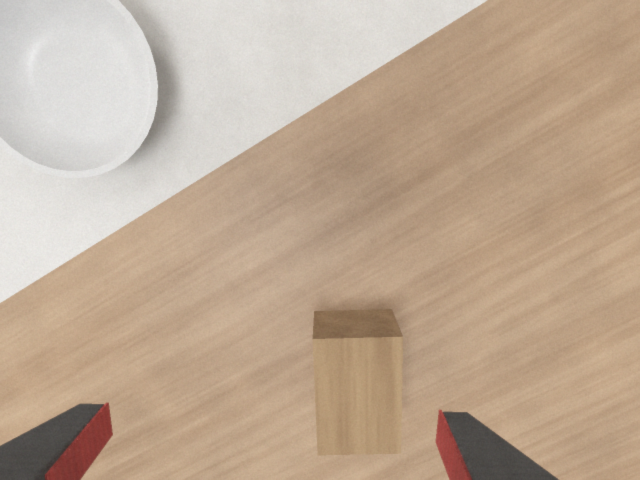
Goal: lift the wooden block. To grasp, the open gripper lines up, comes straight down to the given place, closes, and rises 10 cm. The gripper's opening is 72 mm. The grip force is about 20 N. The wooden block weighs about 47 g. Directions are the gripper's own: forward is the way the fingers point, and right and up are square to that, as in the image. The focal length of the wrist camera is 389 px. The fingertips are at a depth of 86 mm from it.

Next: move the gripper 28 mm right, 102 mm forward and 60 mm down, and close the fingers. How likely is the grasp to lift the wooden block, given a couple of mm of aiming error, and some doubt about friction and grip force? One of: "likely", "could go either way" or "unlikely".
likely
